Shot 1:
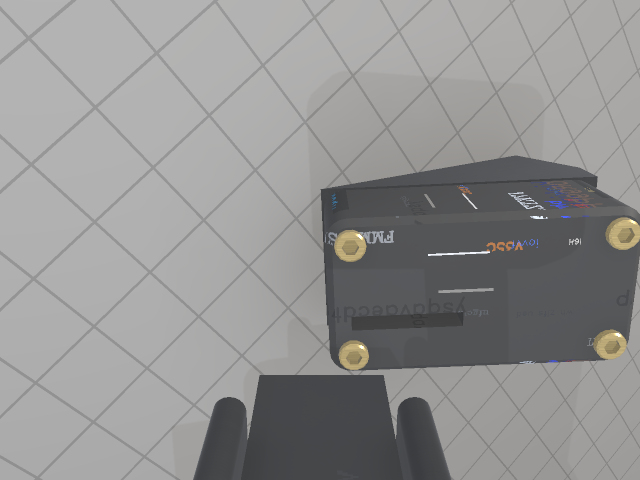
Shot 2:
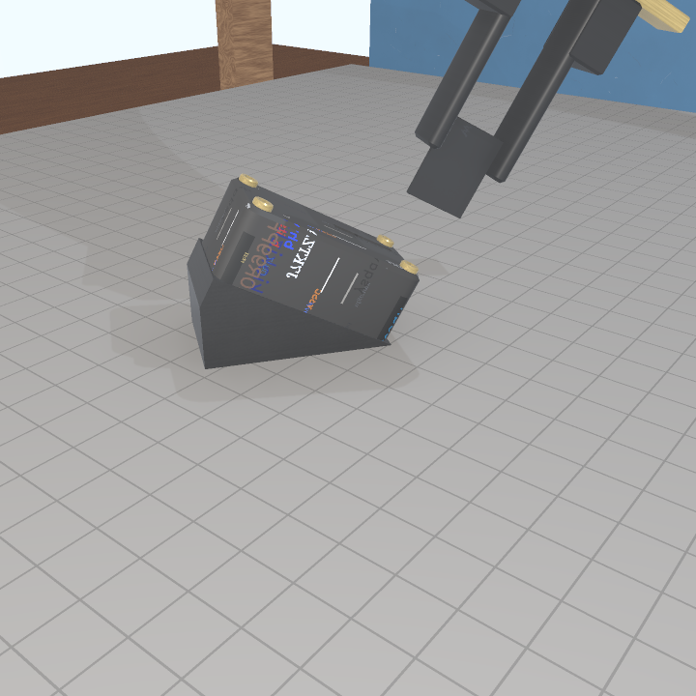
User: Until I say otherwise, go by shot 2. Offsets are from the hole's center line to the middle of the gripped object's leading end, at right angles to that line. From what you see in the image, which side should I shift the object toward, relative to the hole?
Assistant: The left

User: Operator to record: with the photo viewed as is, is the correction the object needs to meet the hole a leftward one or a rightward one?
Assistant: Leftward

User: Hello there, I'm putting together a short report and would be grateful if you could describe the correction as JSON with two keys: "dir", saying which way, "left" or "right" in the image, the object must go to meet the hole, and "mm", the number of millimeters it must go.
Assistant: {"dir": "left", "mm": 17.2}

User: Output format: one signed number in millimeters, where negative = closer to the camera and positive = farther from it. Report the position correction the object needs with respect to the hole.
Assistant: -9.5

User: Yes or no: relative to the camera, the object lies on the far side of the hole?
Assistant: Yes
